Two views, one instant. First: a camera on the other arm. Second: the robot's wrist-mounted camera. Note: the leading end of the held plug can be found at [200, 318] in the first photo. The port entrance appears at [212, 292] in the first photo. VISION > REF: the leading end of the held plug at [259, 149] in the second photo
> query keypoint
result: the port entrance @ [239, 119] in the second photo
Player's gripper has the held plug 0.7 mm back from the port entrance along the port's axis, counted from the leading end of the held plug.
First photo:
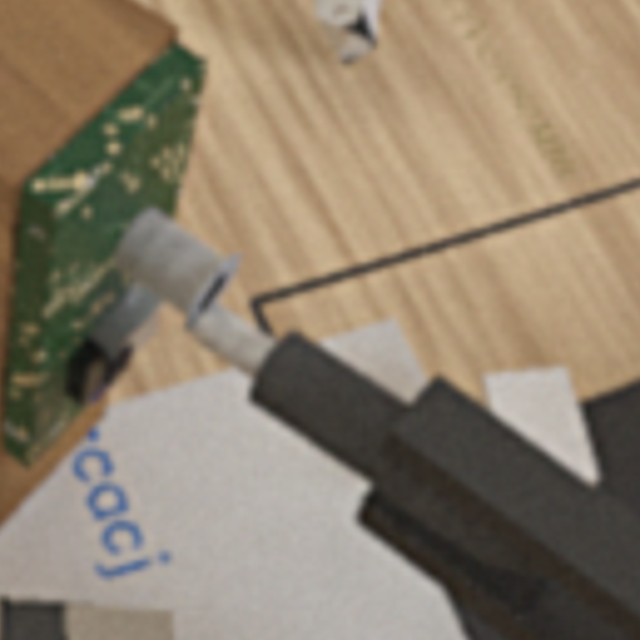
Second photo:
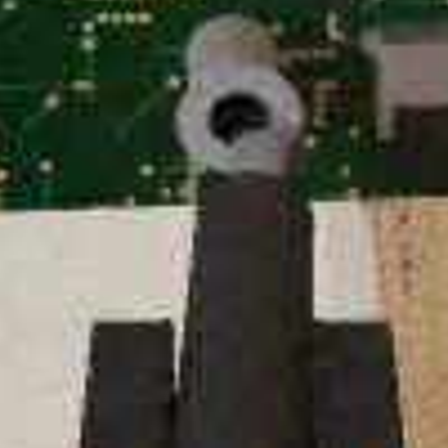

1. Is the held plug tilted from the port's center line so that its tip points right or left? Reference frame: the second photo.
Right
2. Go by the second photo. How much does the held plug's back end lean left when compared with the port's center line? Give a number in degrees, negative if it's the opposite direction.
7
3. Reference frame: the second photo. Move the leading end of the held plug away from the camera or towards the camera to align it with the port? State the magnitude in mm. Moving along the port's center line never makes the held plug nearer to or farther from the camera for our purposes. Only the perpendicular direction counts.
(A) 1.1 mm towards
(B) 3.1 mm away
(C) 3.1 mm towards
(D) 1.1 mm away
C
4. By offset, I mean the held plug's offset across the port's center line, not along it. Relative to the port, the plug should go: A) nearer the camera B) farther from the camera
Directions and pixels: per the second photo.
A
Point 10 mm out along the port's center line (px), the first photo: [278, 338]
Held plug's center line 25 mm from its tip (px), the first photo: [368, 429]
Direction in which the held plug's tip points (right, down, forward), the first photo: [-0.73, -0.50, 0.47]
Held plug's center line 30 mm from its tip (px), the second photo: [245, 367]
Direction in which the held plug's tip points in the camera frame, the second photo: [0.04, -0.43, 0.90]
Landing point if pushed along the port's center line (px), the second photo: [258, 145]
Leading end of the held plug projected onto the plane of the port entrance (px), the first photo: [196, 315]
